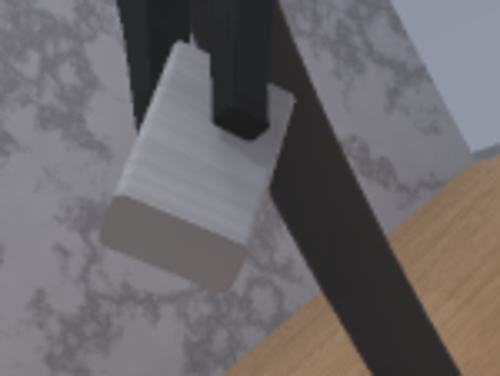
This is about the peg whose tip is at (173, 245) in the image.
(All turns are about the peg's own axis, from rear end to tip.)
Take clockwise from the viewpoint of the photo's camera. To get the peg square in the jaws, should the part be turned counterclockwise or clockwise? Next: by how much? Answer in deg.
Clockwise, 18°
